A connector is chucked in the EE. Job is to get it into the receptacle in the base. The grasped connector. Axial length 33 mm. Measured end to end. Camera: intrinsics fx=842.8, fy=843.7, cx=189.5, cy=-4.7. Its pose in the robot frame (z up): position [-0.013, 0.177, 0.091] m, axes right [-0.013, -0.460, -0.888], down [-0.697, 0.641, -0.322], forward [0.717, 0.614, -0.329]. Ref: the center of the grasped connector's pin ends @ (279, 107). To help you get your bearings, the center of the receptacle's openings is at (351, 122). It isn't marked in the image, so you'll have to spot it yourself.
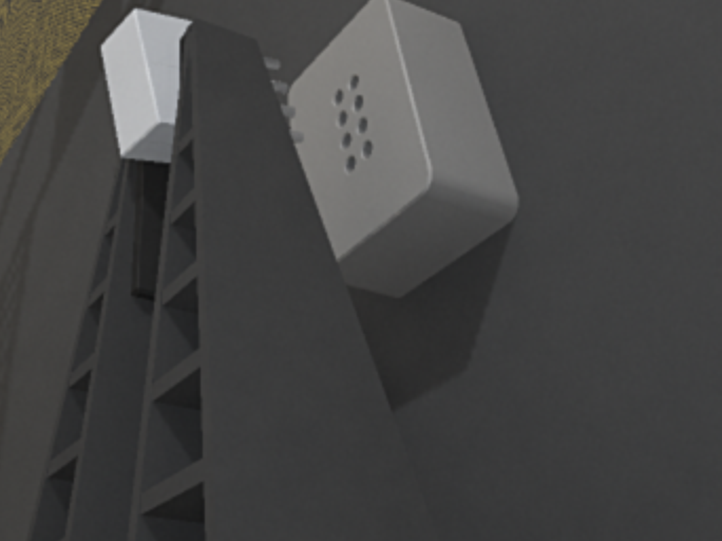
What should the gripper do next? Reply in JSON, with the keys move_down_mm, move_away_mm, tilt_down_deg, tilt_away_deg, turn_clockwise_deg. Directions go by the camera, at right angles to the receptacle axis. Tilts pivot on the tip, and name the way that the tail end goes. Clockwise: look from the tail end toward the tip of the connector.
{"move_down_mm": -1.4, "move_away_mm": -3.3, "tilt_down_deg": -6, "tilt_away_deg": 15, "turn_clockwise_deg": -2}

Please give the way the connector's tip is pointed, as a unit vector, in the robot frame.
[0.25, 0.11, -0.96]

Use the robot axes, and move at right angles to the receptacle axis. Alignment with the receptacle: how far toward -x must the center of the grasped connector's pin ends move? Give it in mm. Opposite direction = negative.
1.3

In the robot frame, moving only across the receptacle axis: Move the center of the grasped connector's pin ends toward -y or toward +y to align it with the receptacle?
-y

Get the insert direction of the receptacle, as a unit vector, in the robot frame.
[0.00, 0.00, -1.00]

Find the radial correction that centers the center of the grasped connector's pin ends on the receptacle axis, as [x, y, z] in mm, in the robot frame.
[-1.3, -3.4, 0.0]
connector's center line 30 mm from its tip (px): (142, 83)
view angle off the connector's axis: 48.3°
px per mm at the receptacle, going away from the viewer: 3.0
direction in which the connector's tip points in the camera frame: [0.80, 0.20, 0.56]

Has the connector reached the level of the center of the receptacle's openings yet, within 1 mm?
no
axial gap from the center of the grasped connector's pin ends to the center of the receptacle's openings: 13.3 mm
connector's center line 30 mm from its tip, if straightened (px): (129, 58)
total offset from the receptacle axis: 3.6 mm
